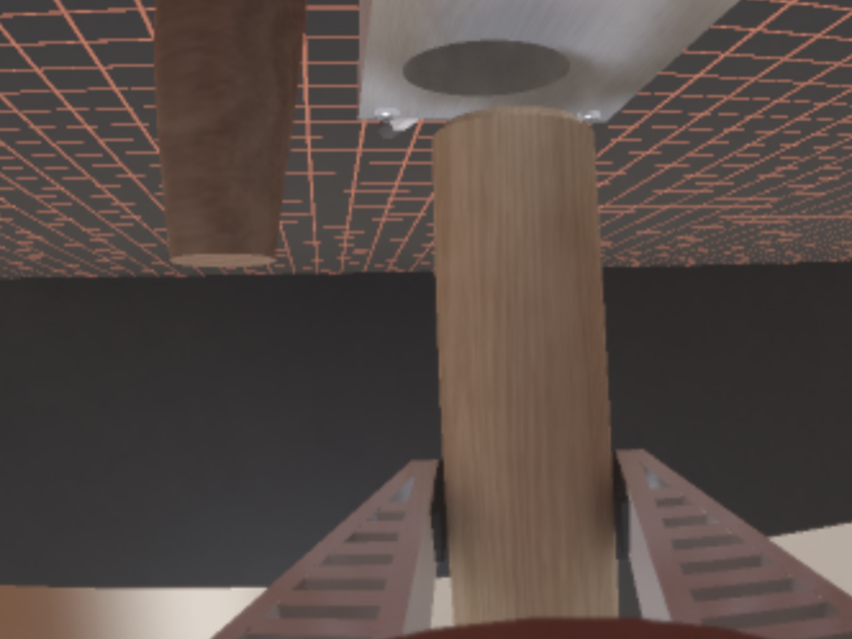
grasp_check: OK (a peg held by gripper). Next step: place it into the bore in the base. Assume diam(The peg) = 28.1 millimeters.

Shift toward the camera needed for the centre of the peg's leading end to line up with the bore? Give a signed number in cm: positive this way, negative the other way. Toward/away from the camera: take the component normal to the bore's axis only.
0.12
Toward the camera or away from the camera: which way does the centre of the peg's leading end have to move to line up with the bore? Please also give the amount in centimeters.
Toward, 0.12 cm
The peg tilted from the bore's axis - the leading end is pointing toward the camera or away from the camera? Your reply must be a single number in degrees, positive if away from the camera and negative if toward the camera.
0
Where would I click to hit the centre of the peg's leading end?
(512, 126)
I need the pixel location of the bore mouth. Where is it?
(486, 70)
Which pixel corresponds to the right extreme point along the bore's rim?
(570, 67)
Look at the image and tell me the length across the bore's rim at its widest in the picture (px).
167 px
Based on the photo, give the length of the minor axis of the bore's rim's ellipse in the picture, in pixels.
56 px
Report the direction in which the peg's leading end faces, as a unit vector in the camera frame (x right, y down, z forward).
[-0.05, -0.99, 0.14]
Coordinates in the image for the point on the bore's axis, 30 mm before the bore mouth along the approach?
(492, 239)
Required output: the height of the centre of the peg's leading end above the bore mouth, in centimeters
1.02 cm
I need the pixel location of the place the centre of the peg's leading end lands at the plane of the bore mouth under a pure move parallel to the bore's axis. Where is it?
(510, 71)
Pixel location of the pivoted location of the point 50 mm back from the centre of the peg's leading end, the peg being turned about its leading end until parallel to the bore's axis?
(526, 417)
